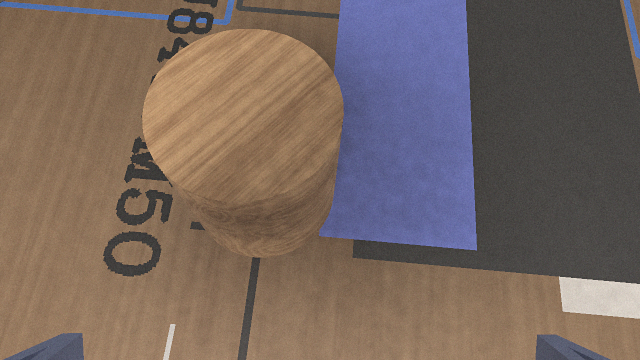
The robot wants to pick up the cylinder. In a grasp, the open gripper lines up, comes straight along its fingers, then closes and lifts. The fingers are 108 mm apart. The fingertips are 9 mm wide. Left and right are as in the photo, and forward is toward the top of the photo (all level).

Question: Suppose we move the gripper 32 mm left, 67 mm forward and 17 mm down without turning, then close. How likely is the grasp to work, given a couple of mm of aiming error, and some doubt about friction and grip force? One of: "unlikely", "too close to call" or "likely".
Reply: likely

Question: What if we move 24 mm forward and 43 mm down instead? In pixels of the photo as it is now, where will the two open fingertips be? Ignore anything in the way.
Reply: (154, 282) and (467, 284)

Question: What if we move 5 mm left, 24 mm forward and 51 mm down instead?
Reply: (148, 286) and (448, 287)

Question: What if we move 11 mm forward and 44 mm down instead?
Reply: (150, 321) and (471, 322)

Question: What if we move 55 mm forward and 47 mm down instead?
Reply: (169, 199) and (454, 202)

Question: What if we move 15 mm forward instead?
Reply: (95, 285) and (524, 287)
